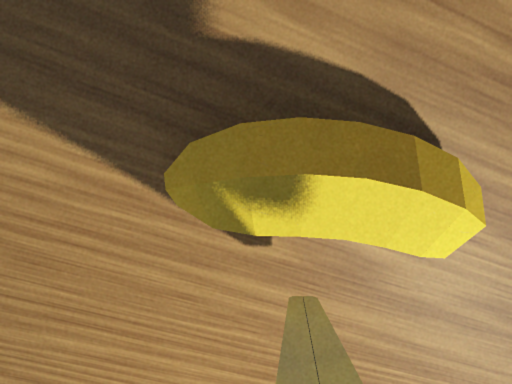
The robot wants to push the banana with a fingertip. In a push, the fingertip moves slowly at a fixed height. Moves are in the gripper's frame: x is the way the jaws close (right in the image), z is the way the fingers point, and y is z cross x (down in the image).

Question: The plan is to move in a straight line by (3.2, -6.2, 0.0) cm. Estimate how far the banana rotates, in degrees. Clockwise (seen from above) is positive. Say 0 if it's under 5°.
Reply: -52

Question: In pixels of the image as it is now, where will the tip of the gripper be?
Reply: (465, 109)

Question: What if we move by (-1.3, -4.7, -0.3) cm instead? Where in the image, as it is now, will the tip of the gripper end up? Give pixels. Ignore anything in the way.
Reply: (266, 171)
